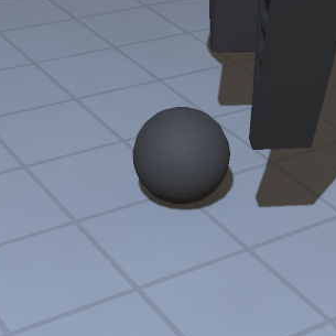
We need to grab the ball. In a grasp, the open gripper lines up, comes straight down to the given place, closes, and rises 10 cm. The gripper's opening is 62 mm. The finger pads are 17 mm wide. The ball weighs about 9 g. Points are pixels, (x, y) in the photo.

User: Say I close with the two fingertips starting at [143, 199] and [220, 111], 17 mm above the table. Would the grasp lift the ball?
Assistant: Yes.
